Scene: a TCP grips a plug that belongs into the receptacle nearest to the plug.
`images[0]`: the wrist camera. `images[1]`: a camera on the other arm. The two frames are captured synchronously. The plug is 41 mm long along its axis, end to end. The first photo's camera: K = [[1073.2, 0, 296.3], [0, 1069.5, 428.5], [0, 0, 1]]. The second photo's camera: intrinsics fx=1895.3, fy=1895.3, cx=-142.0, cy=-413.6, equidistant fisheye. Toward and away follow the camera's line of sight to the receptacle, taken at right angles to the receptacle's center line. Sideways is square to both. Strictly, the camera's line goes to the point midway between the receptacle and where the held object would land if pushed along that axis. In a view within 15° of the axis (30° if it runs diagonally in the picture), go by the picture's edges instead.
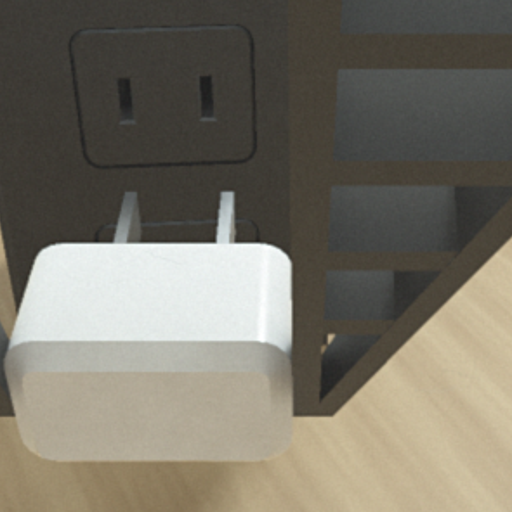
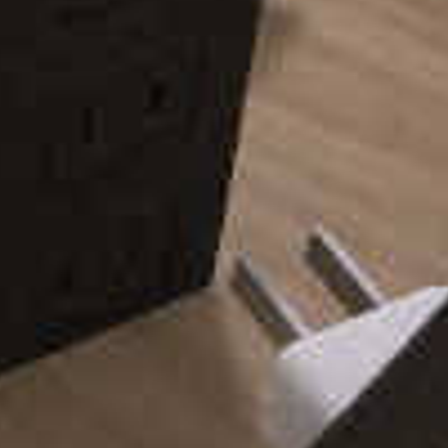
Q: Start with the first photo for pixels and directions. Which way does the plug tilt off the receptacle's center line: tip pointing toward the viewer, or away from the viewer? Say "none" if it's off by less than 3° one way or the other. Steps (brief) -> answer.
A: If it were straight, the plug would be seen about 27° from end-on
It's seen about 32° from end-on
Its back end leans 32 - 27 = 5° away from the viewer, so its tip points toward the viewer
So: toward
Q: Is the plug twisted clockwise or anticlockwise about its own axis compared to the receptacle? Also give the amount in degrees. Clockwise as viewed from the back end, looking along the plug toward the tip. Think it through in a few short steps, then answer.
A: Across its tip, its midline runs from [128, 211] to [234, 211]
Matched to the receptacle, that would run from [128, 211] to [234, 211]
So it's rolled about 0°
So: 0°
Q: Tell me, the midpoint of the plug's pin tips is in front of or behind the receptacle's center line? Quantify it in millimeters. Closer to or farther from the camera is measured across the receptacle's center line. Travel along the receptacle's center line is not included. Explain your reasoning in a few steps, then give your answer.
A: The first photo: tip at [181, 211], receptacle at [166, 99]
The second photo: tip at [274, 254], receptacle at [123, 114]
Let g be the gap along the axis, d the offset away from the first photo's camera, and s the offset to the right in the first photo
s ≈ 2.3 mm
In the first photo it looks 14.3 mm out along the axis: 0.36 g + 0.93 d - 0.02 s = 14.3
In the second photo it looks 28.9 mm out along the axis: 0.8 g + 0.43 d + 0.42 s = 28.9
Solving: g = 33.6 mm, d = 2.4 mm
So: behind, 2.4 mm
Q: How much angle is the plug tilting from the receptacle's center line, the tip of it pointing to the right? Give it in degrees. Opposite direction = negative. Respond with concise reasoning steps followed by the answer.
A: Tip at [181, 211]
30 mm back along its center line: [160, 351]
If it were straight, that would be at [181, 333]
The difference has a component of 21.2 px to the left
At about 8.93 px/mm, that's 21.2 / 8.93 = 2.4 mm
Its back end leans asin(2.4 / 30) = 5° that way, so its tip points to the right
So: 5
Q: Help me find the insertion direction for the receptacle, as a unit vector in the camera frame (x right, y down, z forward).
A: [-0.09, -0.62, 0.78]
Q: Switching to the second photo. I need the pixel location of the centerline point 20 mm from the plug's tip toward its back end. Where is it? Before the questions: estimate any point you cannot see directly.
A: [354, 352]
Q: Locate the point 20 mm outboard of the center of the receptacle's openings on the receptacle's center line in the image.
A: [205, 190]
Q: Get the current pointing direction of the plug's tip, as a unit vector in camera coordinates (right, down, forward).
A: [-0.40, -0.44, 0.80]
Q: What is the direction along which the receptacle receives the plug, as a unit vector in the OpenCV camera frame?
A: [-0.48, -0.35, 0.80]
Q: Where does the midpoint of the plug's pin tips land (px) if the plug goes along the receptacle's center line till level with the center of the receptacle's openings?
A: [133, 123]
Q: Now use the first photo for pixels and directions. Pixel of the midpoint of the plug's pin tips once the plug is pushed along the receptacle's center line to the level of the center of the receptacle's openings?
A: [180, 114]
